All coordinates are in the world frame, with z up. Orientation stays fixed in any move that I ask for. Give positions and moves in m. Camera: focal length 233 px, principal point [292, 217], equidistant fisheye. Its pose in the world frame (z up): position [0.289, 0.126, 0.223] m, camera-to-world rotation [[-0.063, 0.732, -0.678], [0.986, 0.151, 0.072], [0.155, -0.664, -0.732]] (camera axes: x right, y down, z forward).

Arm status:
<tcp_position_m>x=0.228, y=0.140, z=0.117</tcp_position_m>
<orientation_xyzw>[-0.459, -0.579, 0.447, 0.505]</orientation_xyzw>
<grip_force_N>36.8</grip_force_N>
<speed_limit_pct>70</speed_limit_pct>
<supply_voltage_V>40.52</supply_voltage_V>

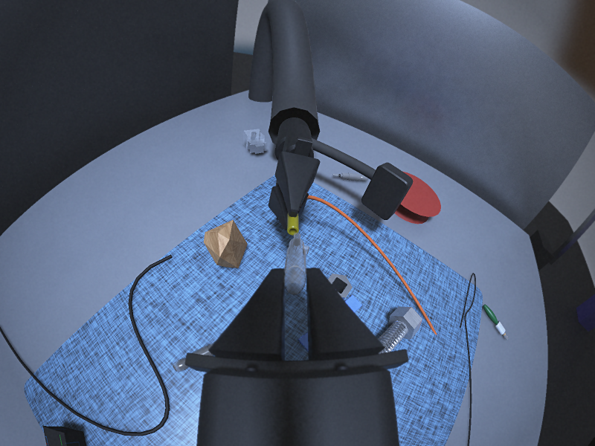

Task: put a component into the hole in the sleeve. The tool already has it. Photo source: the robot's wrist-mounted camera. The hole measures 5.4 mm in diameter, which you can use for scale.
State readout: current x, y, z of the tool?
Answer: x=0.228, y=0.140, z=0.117
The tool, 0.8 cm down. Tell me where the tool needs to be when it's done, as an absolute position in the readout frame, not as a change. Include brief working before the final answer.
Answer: Now at x=0.228, y=0.140, z=0.117
Move by x=0.000, y=0.000, z=-0.008
x: 0.228 + 0.000 = 0.228
y: 0.140 + 0.000 = 0.140
z: 0.117 - 0.008 = 0.109
Answer: x=0.228, y=0.140, z=0.109
